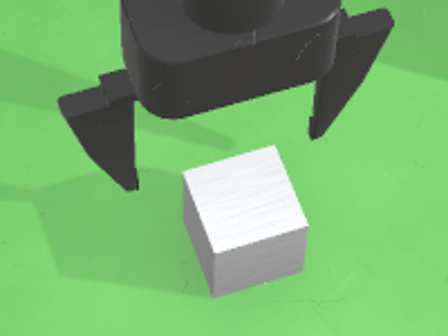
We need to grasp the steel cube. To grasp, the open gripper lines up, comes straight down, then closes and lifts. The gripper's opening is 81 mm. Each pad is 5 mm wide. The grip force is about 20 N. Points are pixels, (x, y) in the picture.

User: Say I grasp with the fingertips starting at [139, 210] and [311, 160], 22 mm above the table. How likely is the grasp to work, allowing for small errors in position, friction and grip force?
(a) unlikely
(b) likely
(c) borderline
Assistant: c
